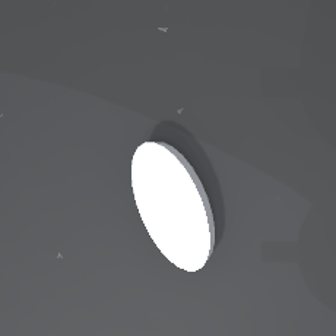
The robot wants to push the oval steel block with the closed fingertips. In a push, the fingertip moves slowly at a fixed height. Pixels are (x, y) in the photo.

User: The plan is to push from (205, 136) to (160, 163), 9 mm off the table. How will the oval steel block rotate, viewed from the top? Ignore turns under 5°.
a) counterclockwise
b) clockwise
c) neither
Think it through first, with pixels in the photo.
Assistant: In the photo, it goes mostly left.
The center of mass is at (175, 208).
The push's line passes above the center of mass.
Pushing left, above the center of mass, turns it counterclockwise.
Answer: a
